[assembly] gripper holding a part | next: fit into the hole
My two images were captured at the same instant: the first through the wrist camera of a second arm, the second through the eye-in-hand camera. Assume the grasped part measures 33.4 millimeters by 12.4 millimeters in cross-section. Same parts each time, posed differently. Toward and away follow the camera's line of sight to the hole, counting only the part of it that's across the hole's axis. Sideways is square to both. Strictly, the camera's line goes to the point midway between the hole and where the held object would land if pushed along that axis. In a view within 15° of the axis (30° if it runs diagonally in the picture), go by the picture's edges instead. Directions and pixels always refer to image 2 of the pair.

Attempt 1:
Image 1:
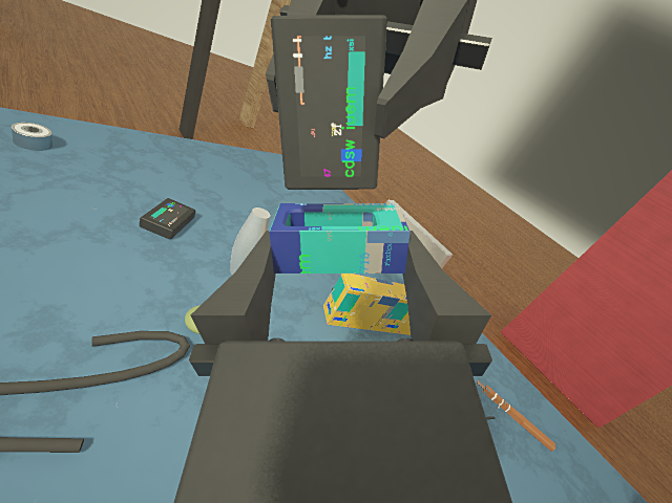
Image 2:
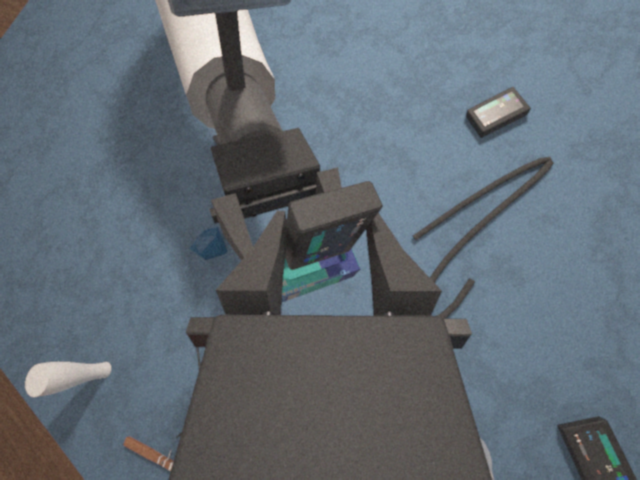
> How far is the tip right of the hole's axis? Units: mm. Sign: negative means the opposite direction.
0
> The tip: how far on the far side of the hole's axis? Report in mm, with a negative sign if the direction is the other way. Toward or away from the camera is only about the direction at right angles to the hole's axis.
0
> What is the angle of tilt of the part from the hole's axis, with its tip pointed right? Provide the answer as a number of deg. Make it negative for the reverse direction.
0
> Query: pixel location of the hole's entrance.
(313, 257)
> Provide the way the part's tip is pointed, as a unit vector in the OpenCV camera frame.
[-0.15, 0.34, 0.93]

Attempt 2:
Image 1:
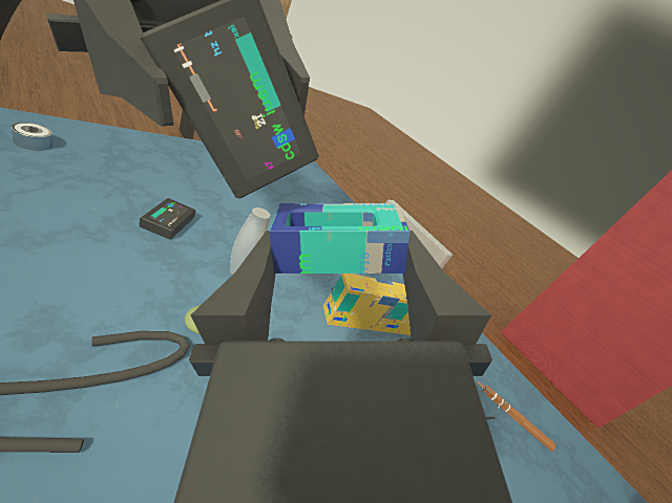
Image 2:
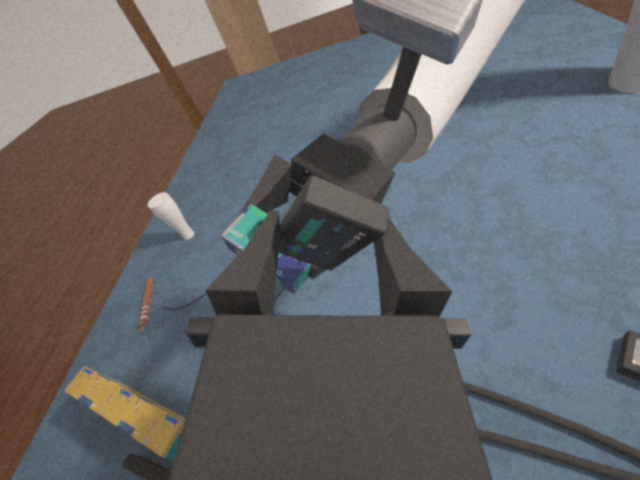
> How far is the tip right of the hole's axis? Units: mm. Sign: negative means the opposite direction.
+14
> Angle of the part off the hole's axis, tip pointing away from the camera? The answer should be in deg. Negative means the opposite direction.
+7
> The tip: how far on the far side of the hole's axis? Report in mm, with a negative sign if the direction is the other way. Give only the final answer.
-15
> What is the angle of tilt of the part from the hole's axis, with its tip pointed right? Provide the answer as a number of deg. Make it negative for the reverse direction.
-19
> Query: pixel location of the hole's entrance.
(276, 242)
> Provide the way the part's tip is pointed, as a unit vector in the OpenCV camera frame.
[-0.36, 0.35, 0.86]

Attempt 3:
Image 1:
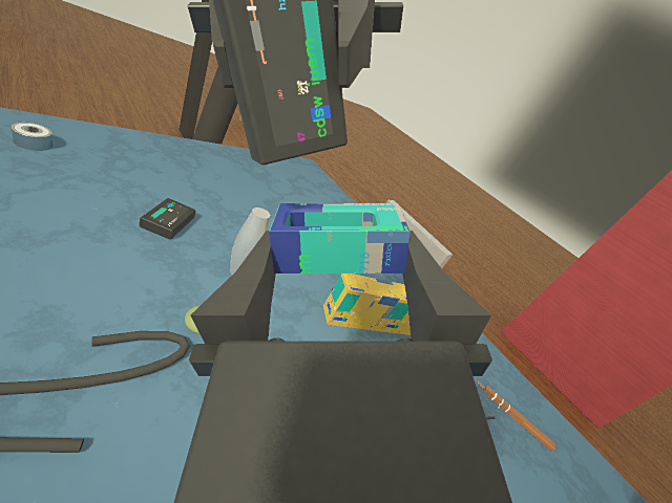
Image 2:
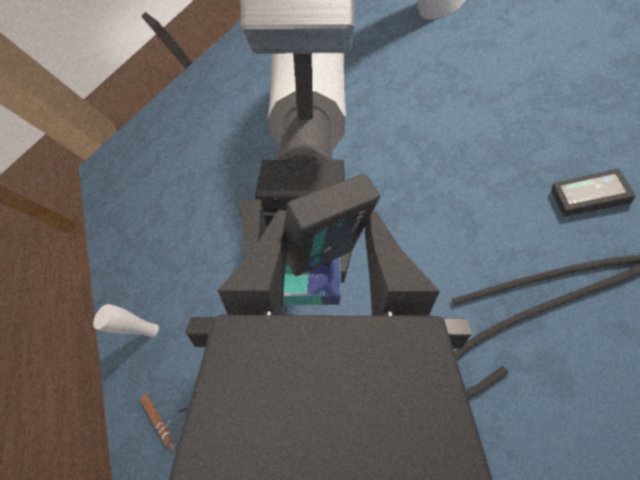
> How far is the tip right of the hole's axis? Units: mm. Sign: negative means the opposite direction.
+11
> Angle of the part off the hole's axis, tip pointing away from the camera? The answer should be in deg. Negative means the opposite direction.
+2
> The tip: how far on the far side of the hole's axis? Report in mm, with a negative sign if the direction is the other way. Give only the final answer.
-2
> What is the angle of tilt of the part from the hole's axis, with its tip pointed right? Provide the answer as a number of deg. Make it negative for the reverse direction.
-7
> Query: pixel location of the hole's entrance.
(301, 271)
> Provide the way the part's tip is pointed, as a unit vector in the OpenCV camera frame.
[-0.11, 0.42, 0.90]

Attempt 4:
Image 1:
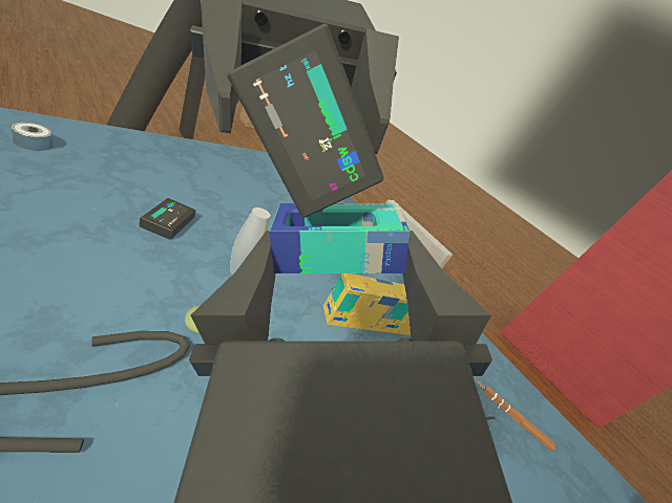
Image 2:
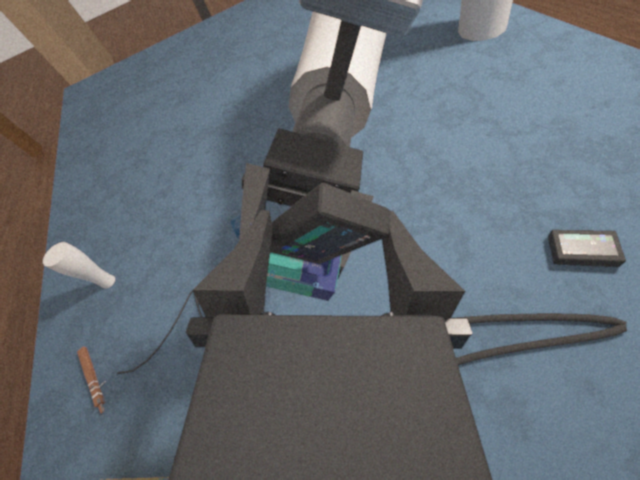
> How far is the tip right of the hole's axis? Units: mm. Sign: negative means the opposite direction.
-4
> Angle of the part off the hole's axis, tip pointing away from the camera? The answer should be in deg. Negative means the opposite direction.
0
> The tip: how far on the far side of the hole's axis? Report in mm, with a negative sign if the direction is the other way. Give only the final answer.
0
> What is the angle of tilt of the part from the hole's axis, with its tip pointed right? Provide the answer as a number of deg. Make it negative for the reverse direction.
-23
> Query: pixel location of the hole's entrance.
(298, 255)
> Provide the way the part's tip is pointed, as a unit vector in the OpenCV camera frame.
[-0.54, 0.27, 0.80]

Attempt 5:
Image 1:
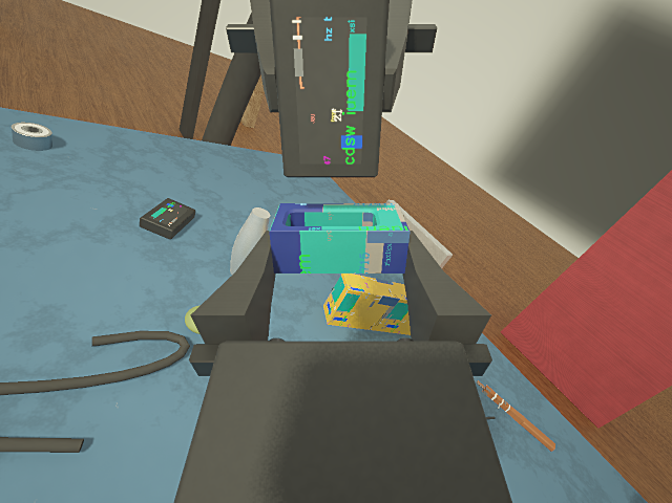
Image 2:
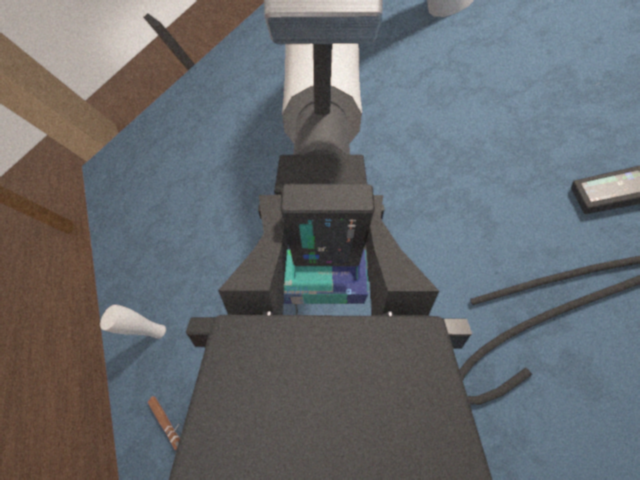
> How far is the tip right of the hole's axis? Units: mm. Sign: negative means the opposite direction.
0
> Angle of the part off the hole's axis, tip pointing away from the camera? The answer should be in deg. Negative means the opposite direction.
0
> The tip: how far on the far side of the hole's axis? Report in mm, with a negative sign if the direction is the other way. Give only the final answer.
0
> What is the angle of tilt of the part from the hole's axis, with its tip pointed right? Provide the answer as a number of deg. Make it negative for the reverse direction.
0
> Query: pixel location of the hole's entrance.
(326, 268)
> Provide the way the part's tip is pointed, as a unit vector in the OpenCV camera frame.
[0.01, 0.45, 0.89]
